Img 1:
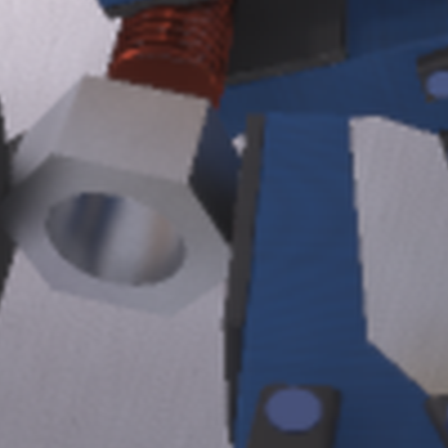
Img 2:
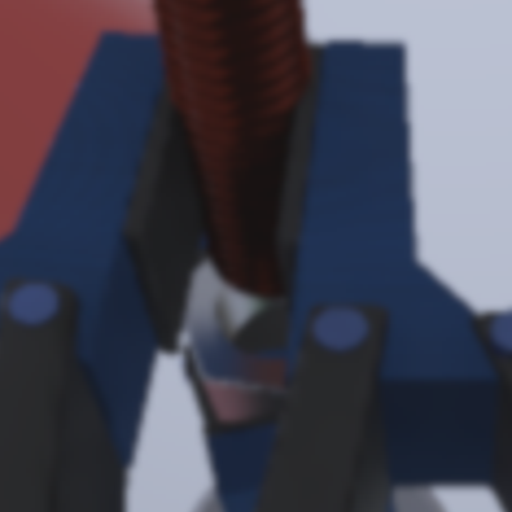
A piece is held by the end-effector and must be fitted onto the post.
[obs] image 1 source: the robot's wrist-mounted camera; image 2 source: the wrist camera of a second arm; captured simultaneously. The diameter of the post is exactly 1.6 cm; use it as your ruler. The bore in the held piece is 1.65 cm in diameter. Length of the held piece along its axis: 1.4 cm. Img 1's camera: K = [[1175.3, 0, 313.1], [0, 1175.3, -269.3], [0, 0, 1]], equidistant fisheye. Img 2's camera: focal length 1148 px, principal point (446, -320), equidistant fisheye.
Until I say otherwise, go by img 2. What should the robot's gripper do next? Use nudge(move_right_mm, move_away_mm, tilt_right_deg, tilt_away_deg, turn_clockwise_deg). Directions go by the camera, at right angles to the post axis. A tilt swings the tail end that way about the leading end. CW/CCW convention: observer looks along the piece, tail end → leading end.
nudge(0.8, -0.7, -2, -4, 0)
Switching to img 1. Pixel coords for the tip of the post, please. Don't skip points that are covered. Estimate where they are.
(162, 93)
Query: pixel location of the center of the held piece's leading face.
(140, 159)
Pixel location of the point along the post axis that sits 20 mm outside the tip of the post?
(139, 200)
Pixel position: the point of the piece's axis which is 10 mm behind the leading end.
(121, 218)
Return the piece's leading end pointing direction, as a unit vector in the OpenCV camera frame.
[0.11, -0.42, 0.90]
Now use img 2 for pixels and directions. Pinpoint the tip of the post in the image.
(270, 253)
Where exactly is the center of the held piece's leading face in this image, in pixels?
(274, 307)
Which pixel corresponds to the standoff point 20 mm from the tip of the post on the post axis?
(285, 334)
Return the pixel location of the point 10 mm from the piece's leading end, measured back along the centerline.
(283, 339)
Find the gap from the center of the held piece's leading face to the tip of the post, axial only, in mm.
13.7
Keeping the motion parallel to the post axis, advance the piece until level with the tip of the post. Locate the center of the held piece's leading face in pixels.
(263, 250)
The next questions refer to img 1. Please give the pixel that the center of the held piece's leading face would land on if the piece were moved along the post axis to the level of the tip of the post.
(156, 88)
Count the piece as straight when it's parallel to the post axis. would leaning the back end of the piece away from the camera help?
no
